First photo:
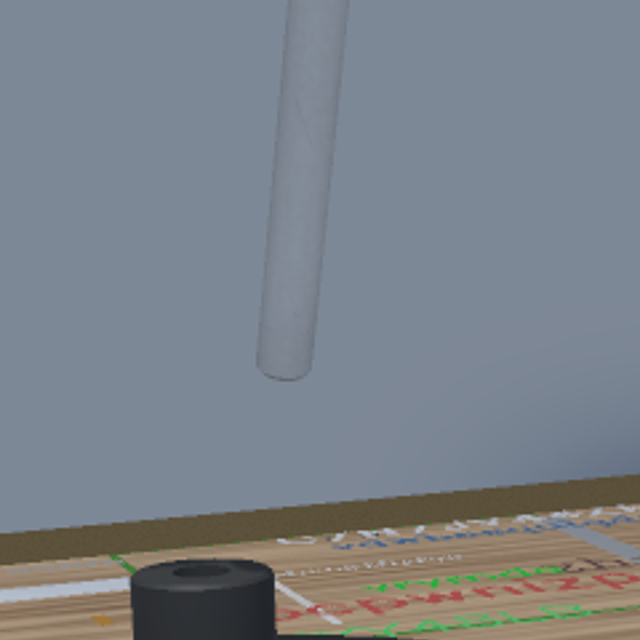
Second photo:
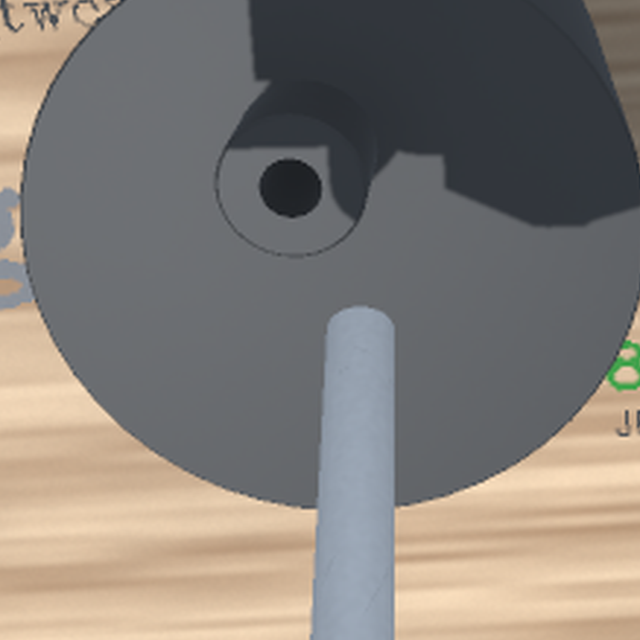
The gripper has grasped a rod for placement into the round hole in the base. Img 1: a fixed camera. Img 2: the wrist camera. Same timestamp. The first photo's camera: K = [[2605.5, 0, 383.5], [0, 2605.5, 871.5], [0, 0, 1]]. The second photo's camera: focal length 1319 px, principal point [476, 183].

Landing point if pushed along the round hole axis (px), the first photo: [292, 573]
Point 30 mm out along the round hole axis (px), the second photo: [233, 328]
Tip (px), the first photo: [283, 371]
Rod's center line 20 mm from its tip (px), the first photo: [302, 174]
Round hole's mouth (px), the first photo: [201, 571]
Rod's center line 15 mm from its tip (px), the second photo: [356, 472]
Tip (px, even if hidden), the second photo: [360, 325]
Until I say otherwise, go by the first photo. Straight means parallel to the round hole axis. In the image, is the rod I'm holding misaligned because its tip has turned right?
No
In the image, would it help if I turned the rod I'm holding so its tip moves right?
Yes
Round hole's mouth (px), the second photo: [290, 188]
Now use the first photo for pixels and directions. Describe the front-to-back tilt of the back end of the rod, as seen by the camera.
Leaning toward the camera
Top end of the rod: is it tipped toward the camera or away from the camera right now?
toward
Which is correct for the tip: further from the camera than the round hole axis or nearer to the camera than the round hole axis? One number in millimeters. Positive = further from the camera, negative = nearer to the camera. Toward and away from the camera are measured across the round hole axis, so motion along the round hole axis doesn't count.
-2.9
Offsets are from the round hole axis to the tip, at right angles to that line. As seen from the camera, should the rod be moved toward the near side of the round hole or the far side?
far
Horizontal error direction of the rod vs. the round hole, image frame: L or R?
R
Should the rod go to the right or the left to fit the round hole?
It should go to the left.
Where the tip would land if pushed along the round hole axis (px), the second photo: [379, 234]
